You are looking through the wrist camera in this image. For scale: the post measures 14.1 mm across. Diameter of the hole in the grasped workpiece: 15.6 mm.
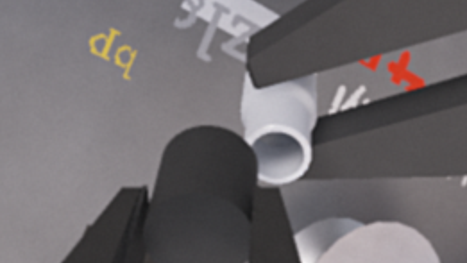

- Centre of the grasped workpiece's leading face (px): (210, 167)
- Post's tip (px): (276, 155)
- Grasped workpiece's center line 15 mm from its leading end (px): (202, 211)
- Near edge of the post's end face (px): (280, 126)
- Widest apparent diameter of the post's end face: 68 px
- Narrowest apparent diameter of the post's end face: 58 px
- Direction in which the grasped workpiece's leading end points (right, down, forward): [-0.01, -0.53, 0.85]
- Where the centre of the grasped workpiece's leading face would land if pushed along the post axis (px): (214, 141)
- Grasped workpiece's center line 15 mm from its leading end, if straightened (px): (202, 211)
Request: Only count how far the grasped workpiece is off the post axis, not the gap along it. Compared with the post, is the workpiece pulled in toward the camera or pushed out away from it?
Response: Pulled in
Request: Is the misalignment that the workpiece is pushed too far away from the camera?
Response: No
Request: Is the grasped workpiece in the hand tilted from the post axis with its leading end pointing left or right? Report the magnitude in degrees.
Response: Left, 1°
